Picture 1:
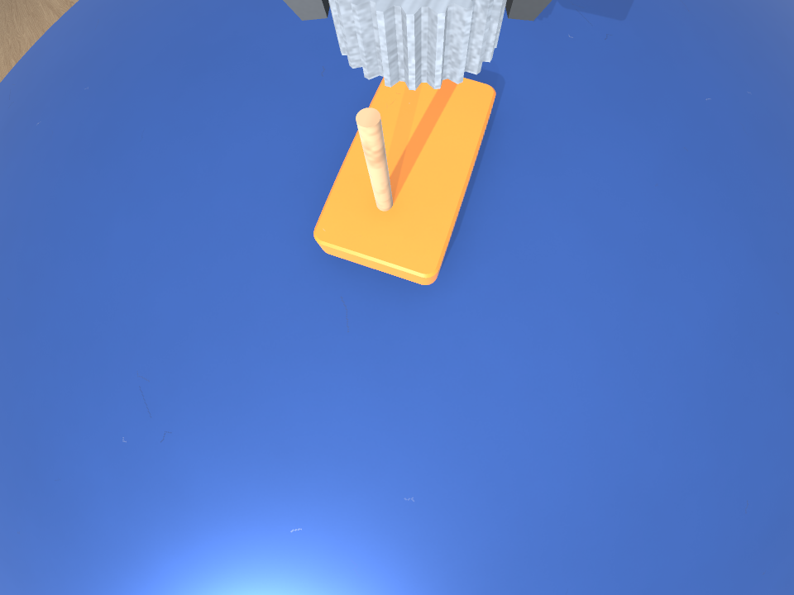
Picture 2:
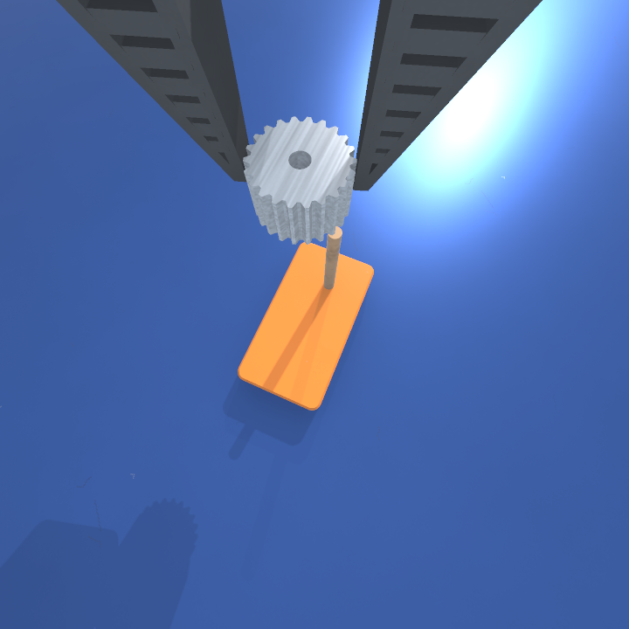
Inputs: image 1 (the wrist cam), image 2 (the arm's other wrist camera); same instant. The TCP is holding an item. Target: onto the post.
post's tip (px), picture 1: (368,117)
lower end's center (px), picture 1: (417,32)
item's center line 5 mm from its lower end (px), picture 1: (417,12)
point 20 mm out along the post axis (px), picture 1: (356,56)
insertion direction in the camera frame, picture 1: [0.05, 0.17, 0.98]
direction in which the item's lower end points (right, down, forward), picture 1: [0.05, 0.17, 0.98]
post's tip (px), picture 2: (335,232)
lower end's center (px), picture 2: (302,202)
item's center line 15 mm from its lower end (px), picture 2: (300,165)
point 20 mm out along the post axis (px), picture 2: (339,196)
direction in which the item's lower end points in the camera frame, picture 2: [0.00, 0.30, 0.95]
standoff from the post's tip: 22 mm
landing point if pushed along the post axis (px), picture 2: (304,240)
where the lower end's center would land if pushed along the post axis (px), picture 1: (418,100)
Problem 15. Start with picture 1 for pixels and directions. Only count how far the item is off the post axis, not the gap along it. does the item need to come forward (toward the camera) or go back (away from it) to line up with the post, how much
forward, 3 mm
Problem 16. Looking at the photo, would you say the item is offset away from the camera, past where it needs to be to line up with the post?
Yes
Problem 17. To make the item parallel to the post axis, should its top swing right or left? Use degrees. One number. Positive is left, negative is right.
0
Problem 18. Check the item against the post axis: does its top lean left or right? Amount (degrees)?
0°
